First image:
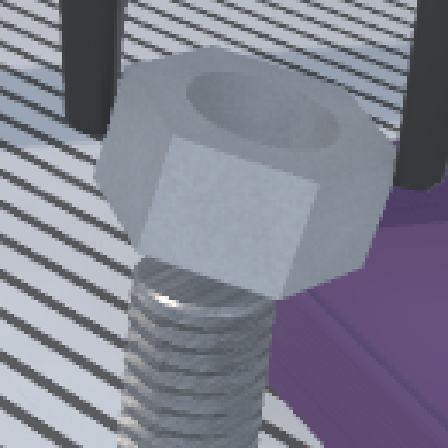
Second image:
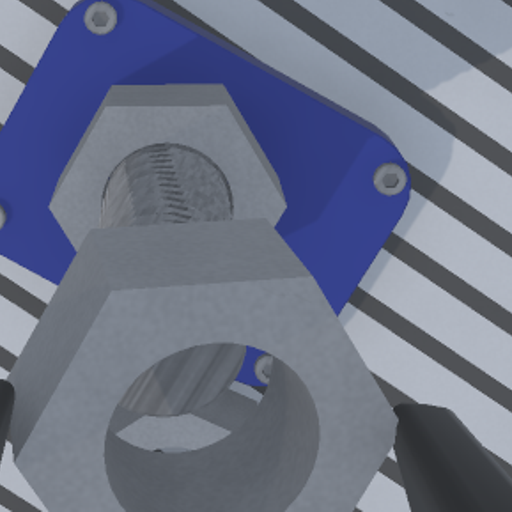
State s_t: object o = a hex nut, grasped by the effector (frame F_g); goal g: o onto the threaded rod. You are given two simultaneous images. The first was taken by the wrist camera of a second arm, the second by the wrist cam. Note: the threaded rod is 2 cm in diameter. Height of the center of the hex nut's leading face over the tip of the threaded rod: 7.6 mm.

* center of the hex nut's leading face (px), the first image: [225, 223]
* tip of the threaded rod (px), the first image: [205, 275]
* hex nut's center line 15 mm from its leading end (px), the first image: [258, 123]
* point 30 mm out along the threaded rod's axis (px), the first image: [227, 63]
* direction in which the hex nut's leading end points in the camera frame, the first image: [-0.24, 0.87, 0.43]
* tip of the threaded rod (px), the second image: [162, 341]
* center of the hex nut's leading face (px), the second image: [179, 365]
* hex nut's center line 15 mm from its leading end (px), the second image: [208, 434]
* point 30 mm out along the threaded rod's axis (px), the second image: [157, 479]
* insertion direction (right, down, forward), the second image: [0.04, -0.20, 0.98]
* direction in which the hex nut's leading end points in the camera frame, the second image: [-0.15, -0.22, 0.97]
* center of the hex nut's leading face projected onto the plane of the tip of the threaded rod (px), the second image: [179, 336]
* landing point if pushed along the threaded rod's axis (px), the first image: [220, 275]
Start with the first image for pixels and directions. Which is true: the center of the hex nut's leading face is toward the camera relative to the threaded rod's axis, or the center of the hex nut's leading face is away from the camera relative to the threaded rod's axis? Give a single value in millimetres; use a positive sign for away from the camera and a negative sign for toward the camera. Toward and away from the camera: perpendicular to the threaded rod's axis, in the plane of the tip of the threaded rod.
0.4
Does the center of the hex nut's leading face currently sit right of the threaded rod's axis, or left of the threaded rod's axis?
right
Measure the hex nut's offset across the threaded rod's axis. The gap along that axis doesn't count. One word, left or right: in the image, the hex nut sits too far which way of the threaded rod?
right
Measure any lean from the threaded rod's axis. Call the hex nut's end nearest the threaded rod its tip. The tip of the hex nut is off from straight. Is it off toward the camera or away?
away
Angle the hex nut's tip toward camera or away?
toward
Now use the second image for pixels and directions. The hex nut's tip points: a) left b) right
a
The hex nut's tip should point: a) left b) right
b
